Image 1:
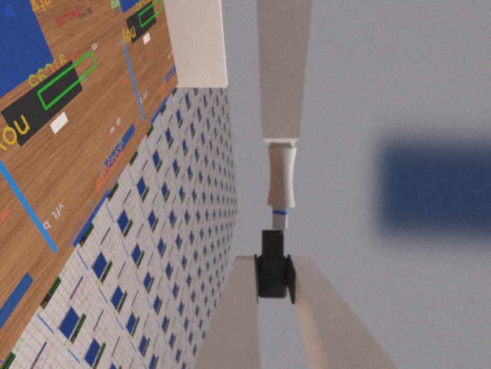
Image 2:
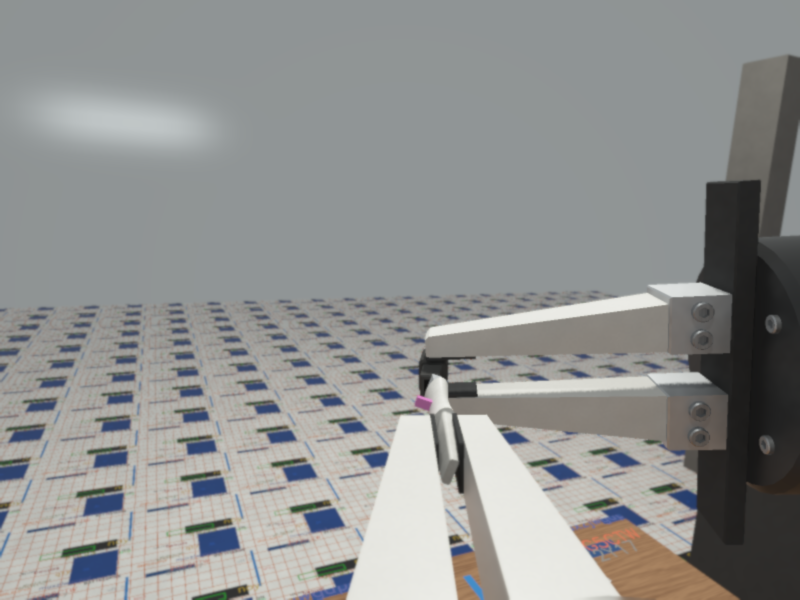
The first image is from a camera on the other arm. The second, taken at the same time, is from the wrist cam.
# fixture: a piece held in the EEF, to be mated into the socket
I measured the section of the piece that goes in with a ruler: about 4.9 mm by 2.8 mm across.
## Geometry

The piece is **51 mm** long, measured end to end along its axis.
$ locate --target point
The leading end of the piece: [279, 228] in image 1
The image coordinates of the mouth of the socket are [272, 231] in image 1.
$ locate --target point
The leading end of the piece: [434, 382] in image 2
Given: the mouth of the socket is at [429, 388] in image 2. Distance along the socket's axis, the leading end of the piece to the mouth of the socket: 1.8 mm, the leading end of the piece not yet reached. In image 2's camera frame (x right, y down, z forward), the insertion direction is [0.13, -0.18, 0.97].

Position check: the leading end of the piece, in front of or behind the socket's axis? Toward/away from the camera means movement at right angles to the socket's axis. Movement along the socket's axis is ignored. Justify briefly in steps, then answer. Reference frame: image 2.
Image 2: leading end at [434, 382], socket at [429, 388]
Image 1: leading end at [279, 228], socket at [272, 231]
Let g be the gap along the axis, d the offset away from image 2's camera, and s the offset to the right in image 2
s ≈ 0.9 mm
In image 2 it looks -1.9 mm out along the axis: 0.36 g + 0.93 d - 0.01 s = -1.9
In image 1 it looks 1.3 mm out along the axis: 0.95 g + 0.05 d - 0.3 s = 1.3
Solving: g = 1.8 mm, d = -2.7 mm
Answer: in front

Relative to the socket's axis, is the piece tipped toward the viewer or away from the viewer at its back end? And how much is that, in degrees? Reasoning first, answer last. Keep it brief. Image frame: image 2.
Leading end at [434, 382]
50 mm back along its center line: [449, 469]
If it were straight, that would be at [415, 468]
The difference has a component of 6.2 px toward the viewer
At about 4.55 px/mm, that's 6.2 / 4.55 = 1.4 mm
Its back end leans asin(1.4 / 50) = 2° that way, so its leading end points away from the viewer
Answer: toward, 2°

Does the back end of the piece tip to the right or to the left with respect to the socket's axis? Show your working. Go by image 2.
Leading end at [434, 382]
50 mm back along its center line: [449, 469]
If it were straight, that would be at [415, 468]
The difference has a component of 33.3 px to the right
At about 5.01 px/mm, that's 33.3 / 5.01 = 6.6 mm
Its back end leans asin(6.6 / 50) = 8° that way, so its leading end points to the left
Answer: right

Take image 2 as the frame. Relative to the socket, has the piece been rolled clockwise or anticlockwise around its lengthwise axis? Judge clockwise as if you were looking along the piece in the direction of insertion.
clockwise

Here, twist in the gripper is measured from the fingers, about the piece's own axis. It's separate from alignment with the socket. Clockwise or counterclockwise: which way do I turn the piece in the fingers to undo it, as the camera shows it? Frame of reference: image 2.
counterclockwise

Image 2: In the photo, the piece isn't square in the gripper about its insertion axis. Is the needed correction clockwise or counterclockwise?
Counterclockwise
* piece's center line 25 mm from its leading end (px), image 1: [281, 160]
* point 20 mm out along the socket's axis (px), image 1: [273, 177]
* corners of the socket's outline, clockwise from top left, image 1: [265, 230], [280, 230], [280, 233], [265, 233]
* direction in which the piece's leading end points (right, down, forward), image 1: [0.01, 0.96, 0.28]
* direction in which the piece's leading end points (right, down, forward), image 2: [0.00, -0.18, 0.98]
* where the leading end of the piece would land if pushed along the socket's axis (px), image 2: [434, 380]
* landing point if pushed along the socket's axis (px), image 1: [279, 233]

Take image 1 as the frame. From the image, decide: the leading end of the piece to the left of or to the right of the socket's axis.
right

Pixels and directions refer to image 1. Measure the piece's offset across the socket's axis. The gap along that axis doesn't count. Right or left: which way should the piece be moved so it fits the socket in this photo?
left
